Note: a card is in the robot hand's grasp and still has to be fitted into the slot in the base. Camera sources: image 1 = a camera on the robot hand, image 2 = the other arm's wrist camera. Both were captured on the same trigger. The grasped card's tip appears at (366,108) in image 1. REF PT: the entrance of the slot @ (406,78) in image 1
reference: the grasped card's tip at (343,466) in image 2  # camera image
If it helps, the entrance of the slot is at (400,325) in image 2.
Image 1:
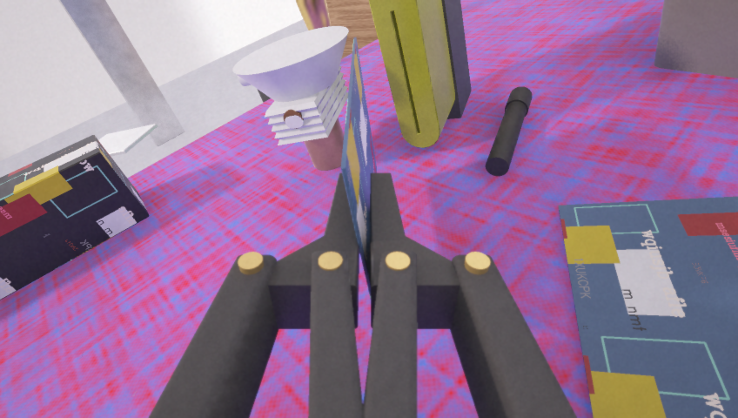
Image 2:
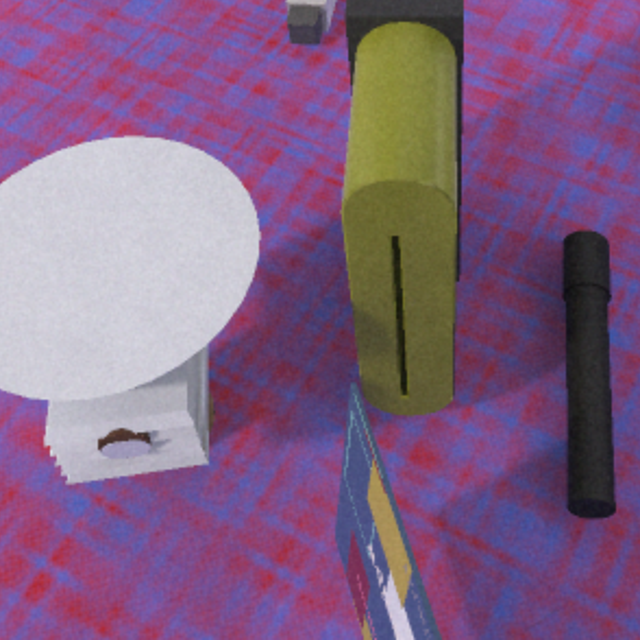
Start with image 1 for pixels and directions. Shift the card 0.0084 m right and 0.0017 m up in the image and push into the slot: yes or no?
No. Tilt the card's tail end 20° left and 5° down in the image, pivoting on its leading end. Turn it 7° counterclockwise, as seen from its tail end. Then make that move, and guide it straight in.
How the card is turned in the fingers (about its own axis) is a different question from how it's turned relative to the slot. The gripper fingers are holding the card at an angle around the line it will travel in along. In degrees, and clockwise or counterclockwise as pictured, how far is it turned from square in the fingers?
8 degrees, counterclockwise
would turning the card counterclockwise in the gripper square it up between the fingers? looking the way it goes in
no
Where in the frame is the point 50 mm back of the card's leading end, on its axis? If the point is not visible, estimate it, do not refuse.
(366,179)
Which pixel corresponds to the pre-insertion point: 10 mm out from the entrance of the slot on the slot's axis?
(400,88)
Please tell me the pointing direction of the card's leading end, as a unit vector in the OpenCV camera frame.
[0.00, -0.62, 0.79]
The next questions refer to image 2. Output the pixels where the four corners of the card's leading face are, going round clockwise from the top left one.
(349,387), (355,385), (339,530), (334,532)
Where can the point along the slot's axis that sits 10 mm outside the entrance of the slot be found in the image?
(398,373)
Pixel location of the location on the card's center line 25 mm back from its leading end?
(390,617)
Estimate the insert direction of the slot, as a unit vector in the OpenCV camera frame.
[0.04, -0.71, 0.71]
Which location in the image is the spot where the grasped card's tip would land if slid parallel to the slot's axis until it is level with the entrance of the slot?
(354,322)
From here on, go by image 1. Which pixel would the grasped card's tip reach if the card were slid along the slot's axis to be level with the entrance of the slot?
(388,79)
